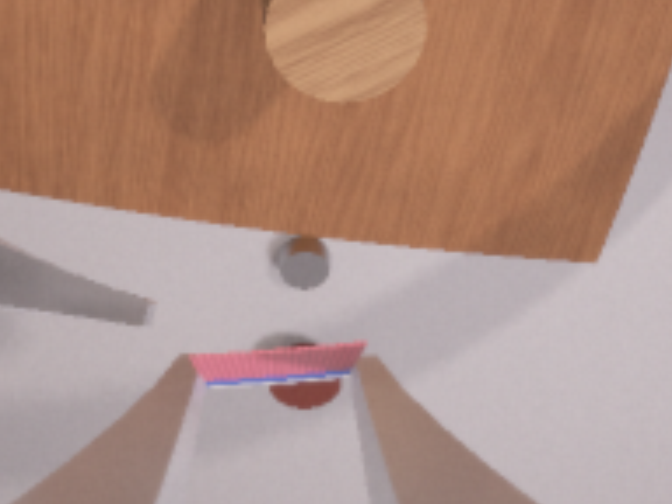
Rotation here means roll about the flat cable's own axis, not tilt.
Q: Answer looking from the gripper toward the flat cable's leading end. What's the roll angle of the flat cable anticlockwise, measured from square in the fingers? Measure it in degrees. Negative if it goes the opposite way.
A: +5.2
